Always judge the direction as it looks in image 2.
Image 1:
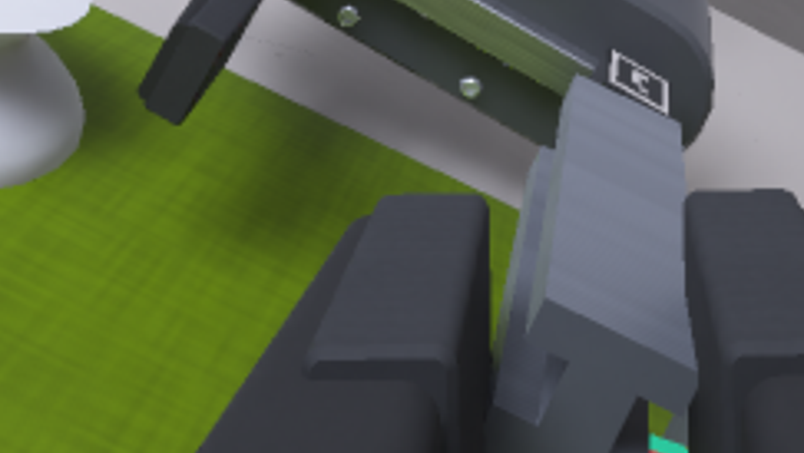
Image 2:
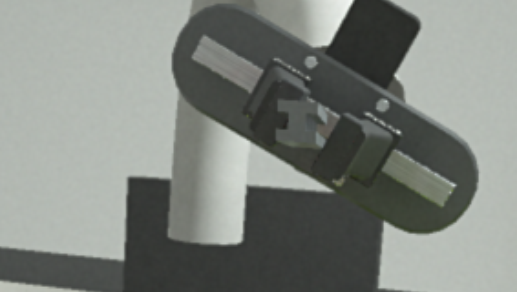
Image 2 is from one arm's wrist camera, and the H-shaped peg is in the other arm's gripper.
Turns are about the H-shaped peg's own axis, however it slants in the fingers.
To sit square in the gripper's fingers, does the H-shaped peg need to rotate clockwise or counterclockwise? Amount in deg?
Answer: 26° clockwise
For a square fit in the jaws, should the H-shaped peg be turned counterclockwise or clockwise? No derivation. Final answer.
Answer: clockwise
